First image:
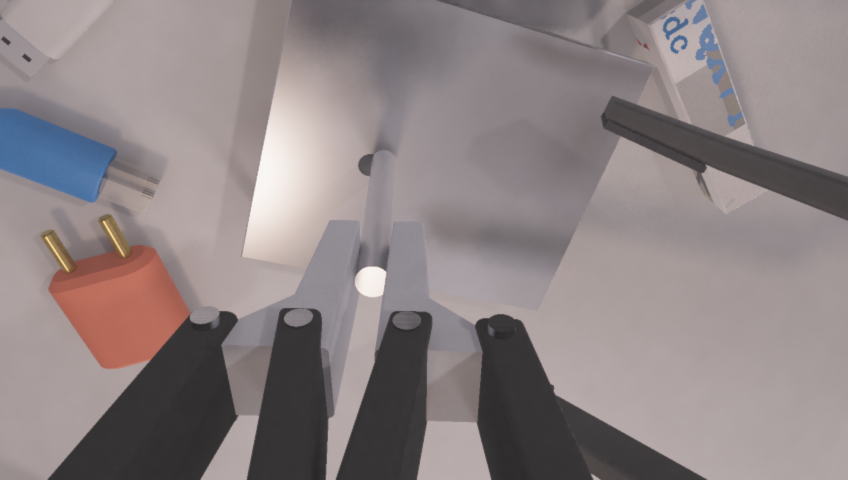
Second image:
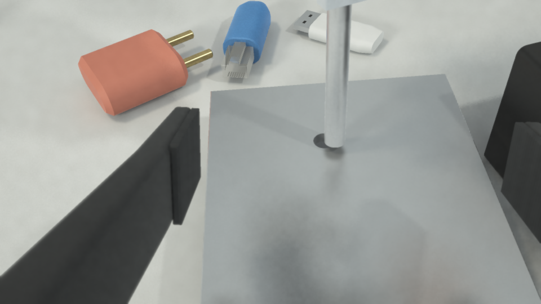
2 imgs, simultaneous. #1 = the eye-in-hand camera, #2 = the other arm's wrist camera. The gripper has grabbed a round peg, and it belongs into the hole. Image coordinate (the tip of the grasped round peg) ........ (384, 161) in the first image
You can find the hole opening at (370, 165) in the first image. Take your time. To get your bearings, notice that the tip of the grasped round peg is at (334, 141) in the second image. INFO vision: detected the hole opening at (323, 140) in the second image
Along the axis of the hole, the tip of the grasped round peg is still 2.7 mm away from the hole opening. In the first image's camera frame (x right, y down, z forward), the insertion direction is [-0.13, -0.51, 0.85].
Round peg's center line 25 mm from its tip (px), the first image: (380, 196)
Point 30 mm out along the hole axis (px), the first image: (376, 212)
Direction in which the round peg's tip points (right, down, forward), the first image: [-0.02, -0.47, 0.88]
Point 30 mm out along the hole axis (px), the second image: (325, 71)
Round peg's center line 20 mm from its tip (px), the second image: (336, 91)
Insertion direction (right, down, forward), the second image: [0.06, 0.69, 0.72]
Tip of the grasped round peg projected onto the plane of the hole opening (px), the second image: (334, 146)
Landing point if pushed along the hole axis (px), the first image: (383, 157)

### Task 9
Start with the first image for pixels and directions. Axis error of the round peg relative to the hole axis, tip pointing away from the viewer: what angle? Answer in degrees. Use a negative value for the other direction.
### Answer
4

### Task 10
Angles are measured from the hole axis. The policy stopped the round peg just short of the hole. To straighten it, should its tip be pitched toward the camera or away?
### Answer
Its tip should be pitched toward the camera.

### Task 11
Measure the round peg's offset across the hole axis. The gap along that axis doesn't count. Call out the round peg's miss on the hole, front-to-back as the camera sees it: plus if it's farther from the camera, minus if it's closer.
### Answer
-2 mm

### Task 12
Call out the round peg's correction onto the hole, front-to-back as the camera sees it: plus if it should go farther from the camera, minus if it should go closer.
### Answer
+2 mm

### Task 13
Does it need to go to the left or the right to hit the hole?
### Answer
left

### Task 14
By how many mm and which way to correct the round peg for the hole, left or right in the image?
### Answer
4 mm left

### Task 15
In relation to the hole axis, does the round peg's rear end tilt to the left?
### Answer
Yes

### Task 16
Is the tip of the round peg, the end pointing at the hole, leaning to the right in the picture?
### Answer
Yes
